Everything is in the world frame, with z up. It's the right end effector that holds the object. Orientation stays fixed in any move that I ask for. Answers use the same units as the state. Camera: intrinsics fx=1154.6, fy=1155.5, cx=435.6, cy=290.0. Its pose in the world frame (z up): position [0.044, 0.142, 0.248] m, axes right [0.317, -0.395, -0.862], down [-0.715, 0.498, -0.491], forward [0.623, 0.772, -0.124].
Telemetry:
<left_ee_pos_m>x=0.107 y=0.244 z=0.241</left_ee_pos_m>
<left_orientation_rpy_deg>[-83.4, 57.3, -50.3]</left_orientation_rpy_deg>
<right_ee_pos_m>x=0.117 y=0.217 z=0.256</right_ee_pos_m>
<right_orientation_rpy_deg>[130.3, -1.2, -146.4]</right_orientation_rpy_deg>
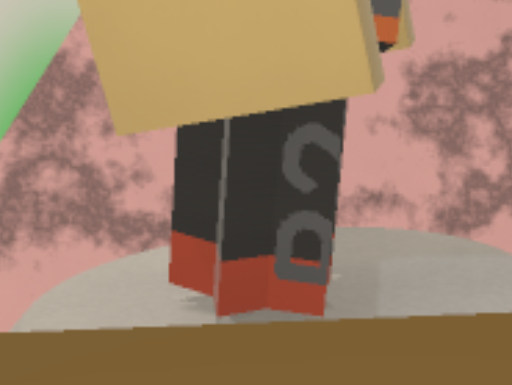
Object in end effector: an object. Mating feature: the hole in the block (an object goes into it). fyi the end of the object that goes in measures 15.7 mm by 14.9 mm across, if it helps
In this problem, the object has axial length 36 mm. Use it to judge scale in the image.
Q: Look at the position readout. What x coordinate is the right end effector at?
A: 0.117

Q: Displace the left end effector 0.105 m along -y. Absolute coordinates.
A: x=0.107 y=0.139 z=0.241

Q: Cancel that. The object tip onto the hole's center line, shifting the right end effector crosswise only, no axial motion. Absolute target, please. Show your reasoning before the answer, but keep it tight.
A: Now at x=0.117 y=0.217 z=0.256
Move by x=0.003 y=0.002 z=0.000
x: 0.117 + 0.003 = 0.120
y: 0.217 + 0.002 = 0.219
z: 0.256 + 0.000 = 0.256
Final answer: x=0.120 y=0.219 z=0.256
